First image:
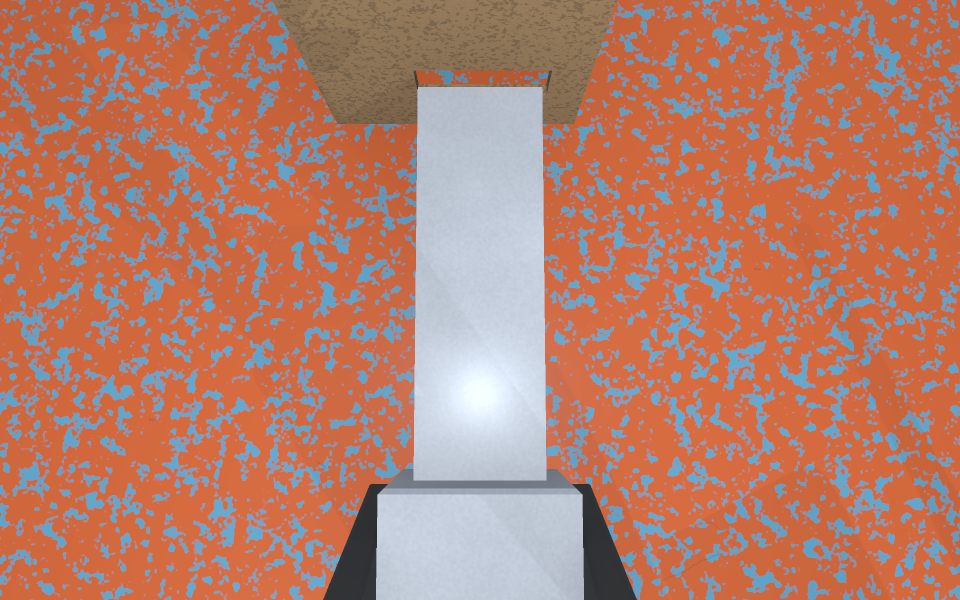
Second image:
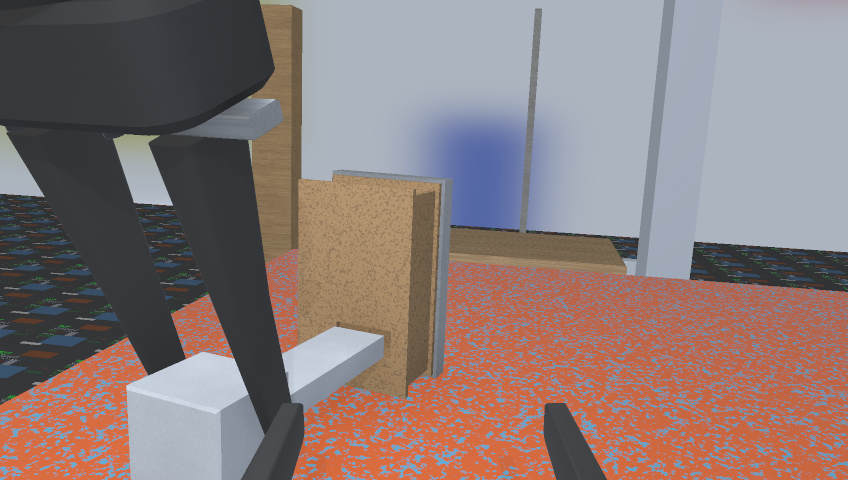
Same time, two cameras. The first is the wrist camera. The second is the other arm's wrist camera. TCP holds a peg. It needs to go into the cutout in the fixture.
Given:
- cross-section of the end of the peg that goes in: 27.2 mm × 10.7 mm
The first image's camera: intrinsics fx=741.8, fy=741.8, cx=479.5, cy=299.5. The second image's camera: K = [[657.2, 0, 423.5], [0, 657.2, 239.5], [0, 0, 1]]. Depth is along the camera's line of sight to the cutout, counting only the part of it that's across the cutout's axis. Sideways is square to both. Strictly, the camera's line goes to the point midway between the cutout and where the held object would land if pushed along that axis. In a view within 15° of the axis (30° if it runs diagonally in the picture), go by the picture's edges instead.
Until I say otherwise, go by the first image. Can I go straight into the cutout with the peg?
Yes. It's lined up and straight, so guide it straight in.
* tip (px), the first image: [480, 96]
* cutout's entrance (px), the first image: [482, 83]
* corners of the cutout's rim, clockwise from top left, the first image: [413, 70], [552, 70], [546, 95], [418, 95]
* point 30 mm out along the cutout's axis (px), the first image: [482, 213]
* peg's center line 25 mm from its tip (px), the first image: [480, 205]
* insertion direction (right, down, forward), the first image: [0.00, -0.99, 0.12]
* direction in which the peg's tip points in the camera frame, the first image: [0.00, -0.99, 0.12]
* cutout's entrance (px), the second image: [362, 339]
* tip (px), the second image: [358, 341]
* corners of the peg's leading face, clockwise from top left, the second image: [334, 326], [384, 335], [383, 357], [334, 347]
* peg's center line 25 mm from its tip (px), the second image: [331, 358]
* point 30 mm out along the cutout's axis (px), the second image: [330, 359]
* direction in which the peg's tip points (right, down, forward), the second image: [0.40, -0.16, 0.90]
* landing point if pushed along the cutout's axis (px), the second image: [361, 339]
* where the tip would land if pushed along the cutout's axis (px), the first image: [480, 83]
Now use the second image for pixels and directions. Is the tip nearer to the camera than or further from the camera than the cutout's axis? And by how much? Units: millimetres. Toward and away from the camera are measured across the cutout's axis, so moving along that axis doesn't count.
1 mm further
